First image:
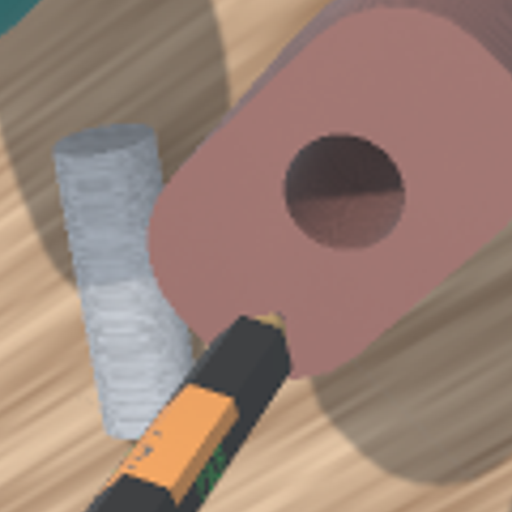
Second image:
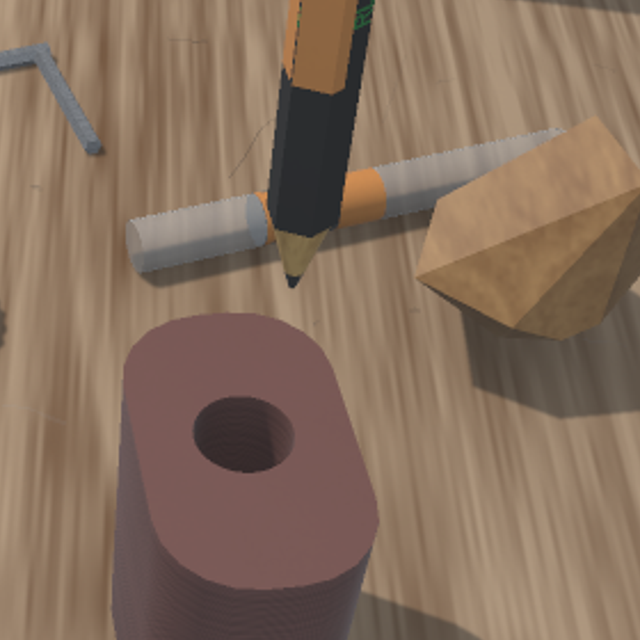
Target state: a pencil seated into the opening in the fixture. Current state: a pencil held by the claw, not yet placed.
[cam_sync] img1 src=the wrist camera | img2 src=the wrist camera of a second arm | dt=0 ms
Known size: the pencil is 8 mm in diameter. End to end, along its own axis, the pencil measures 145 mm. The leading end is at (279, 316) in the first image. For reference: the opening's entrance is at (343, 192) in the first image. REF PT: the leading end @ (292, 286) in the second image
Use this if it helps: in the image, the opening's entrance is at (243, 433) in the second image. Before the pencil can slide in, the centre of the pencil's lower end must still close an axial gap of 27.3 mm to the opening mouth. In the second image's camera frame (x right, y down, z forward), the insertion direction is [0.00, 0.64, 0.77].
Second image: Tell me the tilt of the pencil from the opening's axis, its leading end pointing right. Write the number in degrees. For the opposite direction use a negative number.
1
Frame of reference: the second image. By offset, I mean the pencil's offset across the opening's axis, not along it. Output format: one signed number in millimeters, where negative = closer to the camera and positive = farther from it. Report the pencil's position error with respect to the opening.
-1.8
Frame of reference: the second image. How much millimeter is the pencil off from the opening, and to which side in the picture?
2.9 mm to the right
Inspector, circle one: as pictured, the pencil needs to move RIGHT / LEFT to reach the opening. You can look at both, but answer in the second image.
Left
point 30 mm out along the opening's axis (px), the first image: (274, 294)
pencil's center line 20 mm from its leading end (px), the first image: (226, 392)
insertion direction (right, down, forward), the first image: [0.35, -0.37, 0.86]
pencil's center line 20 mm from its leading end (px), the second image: (312, 138)
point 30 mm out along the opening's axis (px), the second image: (270, 254)
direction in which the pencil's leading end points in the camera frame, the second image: [0.02, 0.65, 0.76]
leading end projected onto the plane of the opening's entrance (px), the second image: (265, 447)
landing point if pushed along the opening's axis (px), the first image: (341, 222)
